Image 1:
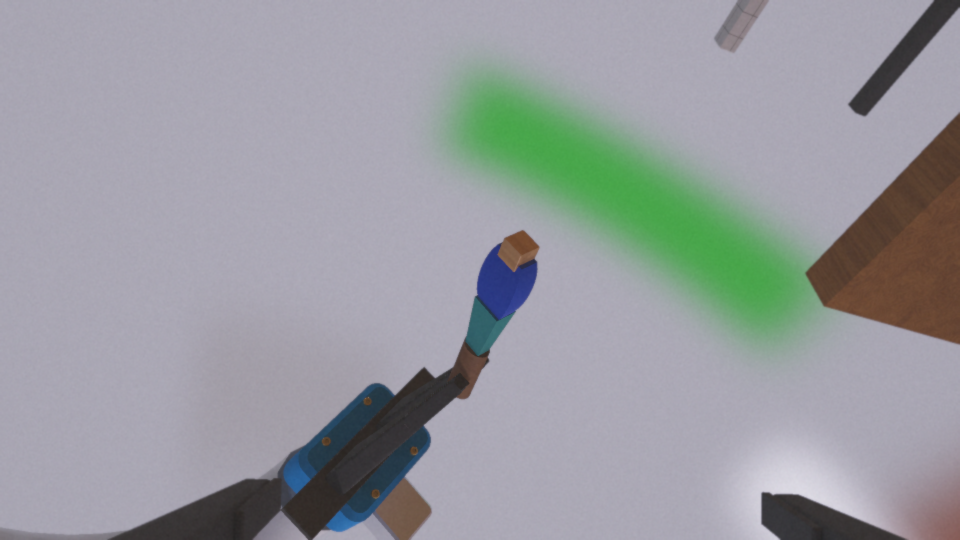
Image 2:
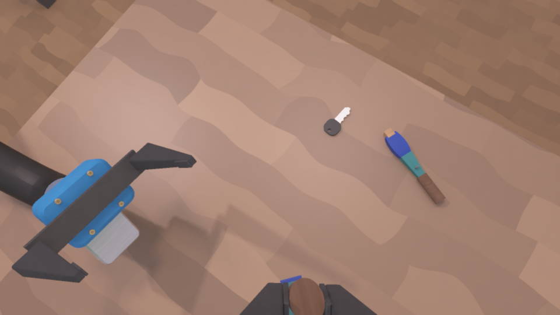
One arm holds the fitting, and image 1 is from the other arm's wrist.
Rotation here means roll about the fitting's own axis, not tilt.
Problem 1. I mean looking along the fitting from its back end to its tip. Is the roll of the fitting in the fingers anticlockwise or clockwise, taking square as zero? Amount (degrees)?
anticlockwise, 16 deg

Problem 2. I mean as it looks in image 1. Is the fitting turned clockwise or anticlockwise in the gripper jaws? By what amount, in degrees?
clockwise, 16 deg

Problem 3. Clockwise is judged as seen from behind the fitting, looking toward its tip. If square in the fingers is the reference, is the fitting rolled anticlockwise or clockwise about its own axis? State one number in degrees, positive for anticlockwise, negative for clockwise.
+16

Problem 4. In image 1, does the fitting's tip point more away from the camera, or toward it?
toward

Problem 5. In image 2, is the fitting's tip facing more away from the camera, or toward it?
away
